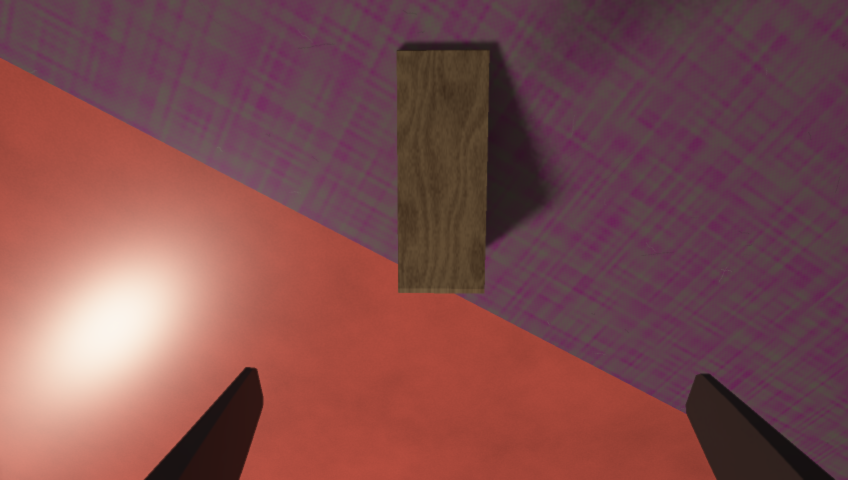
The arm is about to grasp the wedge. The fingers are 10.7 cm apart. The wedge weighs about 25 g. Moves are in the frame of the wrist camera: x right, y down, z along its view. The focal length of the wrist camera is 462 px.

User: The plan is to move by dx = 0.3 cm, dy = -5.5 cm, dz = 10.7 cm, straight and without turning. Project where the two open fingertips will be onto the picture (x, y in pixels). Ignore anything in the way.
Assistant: (344, 201) and (567, 202)

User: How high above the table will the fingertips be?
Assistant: -3.6 cm

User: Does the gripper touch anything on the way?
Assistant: Yes

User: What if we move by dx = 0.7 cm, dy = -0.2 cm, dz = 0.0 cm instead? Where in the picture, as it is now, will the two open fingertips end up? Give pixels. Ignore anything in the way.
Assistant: (289, 374) and (719, 380)

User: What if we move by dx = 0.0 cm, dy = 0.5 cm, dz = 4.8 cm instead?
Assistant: (308, 355) and (611, 359)

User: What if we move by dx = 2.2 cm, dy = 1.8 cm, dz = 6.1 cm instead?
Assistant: (373, 382) and (655, 386)

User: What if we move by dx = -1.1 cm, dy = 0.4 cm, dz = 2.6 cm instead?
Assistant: (255, 370) and (604, 375)

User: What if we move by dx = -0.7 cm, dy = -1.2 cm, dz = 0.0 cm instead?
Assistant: (231, 335) and (661, 341)

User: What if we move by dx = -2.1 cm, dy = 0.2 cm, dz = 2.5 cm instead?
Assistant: (220, 364) and (572, 369)

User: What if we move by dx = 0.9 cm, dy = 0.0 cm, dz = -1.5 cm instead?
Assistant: (275, 404) and (770, 412)
